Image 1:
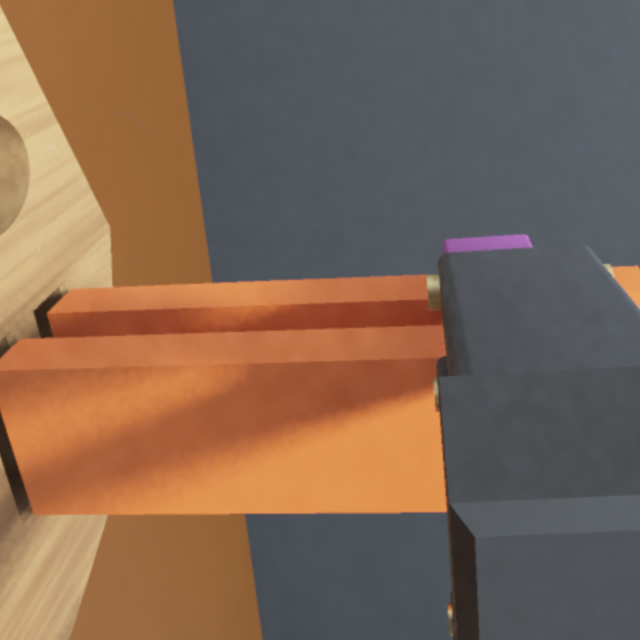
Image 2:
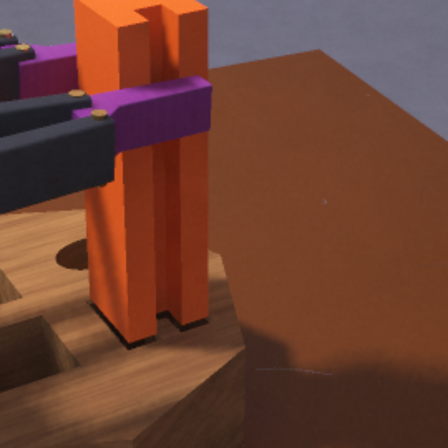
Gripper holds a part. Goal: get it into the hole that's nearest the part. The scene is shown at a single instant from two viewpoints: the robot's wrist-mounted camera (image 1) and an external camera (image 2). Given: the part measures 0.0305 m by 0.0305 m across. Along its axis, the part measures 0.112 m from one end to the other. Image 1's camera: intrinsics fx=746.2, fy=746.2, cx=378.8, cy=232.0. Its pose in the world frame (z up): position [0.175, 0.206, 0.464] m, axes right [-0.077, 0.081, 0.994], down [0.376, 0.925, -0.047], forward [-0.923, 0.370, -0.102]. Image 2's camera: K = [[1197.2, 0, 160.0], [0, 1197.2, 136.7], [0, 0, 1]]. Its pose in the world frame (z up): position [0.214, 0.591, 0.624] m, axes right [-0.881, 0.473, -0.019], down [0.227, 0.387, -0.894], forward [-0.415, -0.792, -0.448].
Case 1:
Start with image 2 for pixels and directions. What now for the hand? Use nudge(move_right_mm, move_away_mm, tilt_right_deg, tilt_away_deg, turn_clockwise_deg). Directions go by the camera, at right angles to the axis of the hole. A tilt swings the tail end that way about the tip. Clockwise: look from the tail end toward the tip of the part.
nudge(0.1, 0.0, 0, 0, 0)

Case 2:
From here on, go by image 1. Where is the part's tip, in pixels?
(54, 395)

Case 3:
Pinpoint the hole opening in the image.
(45, 395)

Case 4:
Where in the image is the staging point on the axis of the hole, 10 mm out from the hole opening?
(94, 394)

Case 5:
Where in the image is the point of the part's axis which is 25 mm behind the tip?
(179, 392)

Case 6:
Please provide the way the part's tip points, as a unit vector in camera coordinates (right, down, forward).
[-0.99, 0.05, 0.10]

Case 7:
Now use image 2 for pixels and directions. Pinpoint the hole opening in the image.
(148, 311)

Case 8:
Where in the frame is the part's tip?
(148, 306)

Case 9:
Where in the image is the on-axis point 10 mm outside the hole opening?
(148, 287)

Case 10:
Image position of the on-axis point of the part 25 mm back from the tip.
(146, 245)

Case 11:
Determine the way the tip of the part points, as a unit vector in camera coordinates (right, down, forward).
[0.02, 0.89, 0.45]

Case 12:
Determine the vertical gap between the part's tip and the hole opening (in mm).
1.8

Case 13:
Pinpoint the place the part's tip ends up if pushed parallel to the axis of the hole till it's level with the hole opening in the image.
(148, 311)

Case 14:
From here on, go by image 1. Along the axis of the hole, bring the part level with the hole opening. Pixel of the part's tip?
(45, 395)
